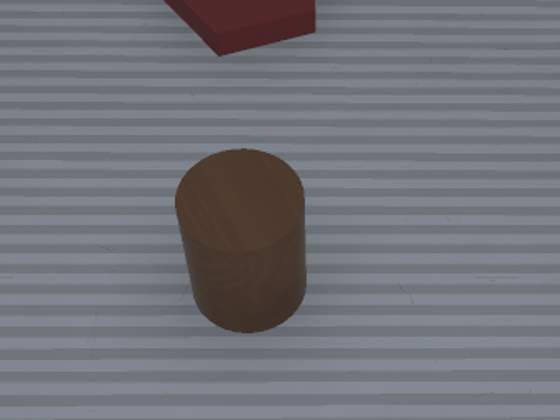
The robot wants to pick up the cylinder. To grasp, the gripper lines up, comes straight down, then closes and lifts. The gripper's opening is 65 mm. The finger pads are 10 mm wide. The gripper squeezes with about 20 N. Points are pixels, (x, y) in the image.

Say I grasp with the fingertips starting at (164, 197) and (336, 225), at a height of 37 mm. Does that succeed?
Yes
